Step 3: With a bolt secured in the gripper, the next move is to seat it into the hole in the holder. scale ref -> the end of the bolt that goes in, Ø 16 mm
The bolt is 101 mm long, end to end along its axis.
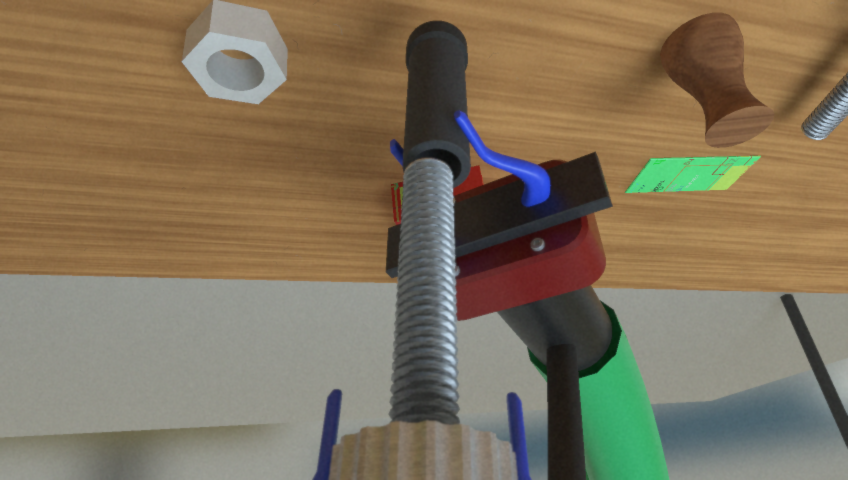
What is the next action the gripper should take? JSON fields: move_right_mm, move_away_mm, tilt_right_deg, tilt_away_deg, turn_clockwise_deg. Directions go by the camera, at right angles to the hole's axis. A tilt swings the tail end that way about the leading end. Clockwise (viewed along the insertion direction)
{"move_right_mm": 2.7, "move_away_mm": 0.7, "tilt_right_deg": 0, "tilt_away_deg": 0, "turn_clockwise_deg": 0}
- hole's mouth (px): (436, 168)
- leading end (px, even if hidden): (428, 175)
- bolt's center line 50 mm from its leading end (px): (426, 308)
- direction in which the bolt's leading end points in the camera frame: [0.02, -0.76, 0.65]

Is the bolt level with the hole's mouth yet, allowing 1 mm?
no
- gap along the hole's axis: 4.3 mm
